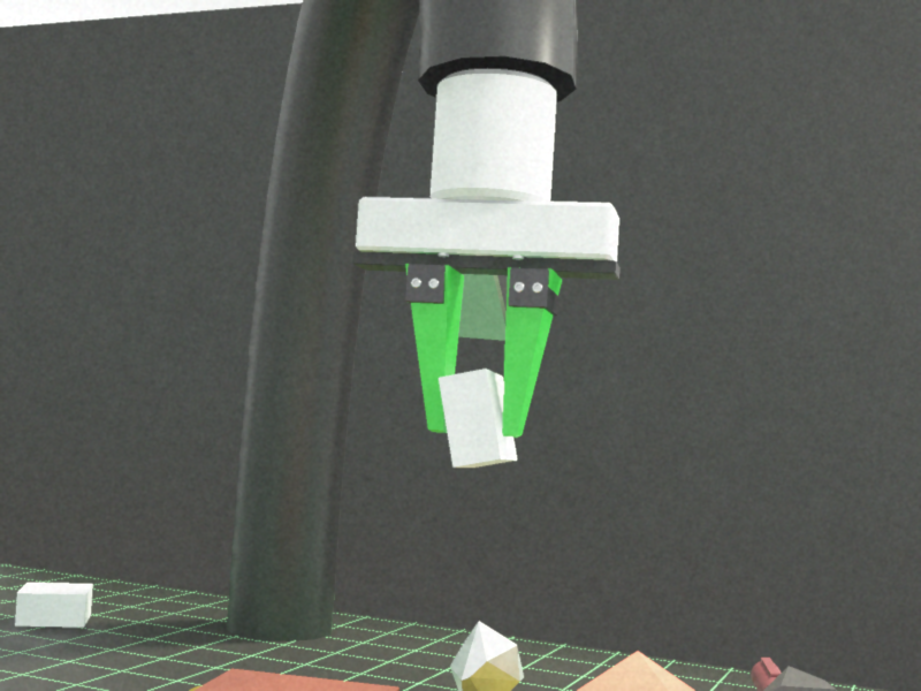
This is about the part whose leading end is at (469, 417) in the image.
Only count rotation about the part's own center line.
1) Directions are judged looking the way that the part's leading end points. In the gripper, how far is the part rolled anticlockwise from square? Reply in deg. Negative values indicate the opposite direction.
-14

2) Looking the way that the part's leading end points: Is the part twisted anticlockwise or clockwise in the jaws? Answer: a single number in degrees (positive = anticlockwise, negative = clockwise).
-14

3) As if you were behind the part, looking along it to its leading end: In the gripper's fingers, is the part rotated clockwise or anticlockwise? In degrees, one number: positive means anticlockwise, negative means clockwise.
-14

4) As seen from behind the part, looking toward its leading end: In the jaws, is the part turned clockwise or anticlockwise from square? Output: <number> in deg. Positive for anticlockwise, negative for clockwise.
-14
